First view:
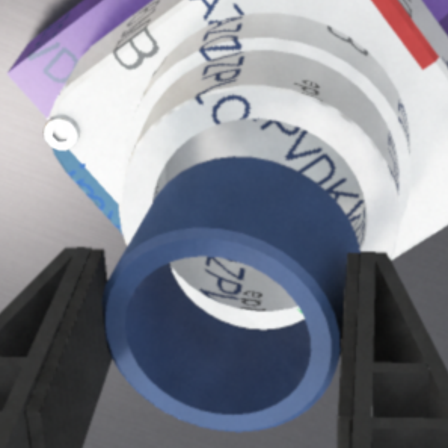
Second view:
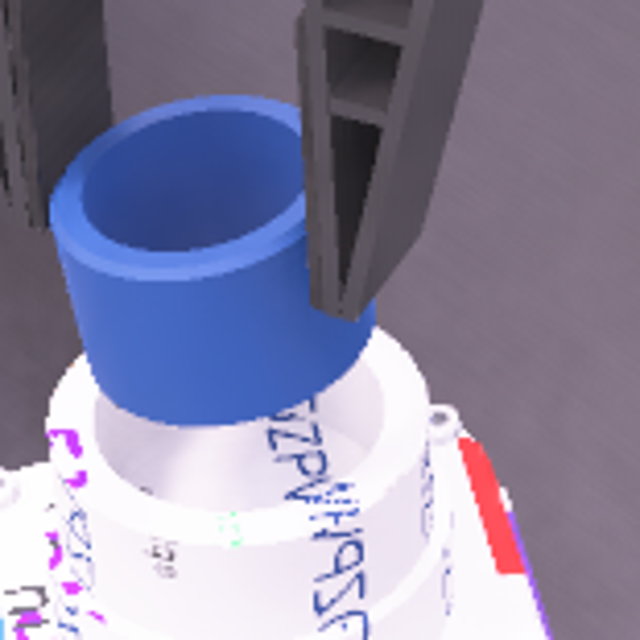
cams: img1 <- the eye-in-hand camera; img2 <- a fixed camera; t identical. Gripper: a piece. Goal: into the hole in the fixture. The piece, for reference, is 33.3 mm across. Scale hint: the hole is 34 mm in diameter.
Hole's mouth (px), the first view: (259, 218)
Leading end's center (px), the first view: (251, 256)
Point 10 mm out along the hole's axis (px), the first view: (253, 249)
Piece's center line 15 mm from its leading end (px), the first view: (228, 311)
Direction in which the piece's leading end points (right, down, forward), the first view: [0.14, -0.52, 0.84]
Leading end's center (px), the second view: (231, 331)
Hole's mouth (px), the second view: (238, 412)
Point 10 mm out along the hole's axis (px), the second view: (234, 346)
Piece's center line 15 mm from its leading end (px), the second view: (207, 227)
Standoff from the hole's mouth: 1.2 cm
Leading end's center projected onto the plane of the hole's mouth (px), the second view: (237, 412)
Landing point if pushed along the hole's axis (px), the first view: (258, 219)
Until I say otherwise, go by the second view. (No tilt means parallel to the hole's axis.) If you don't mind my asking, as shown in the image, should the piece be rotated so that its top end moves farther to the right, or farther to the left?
Its top end should move 7° farther to the right.
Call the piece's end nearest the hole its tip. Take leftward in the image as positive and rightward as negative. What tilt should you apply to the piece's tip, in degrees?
7°
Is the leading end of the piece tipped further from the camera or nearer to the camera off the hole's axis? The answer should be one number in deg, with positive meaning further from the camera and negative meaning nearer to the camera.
-2
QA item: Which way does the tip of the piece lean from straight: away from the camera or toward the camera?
The tip leans 2° toward the camera.
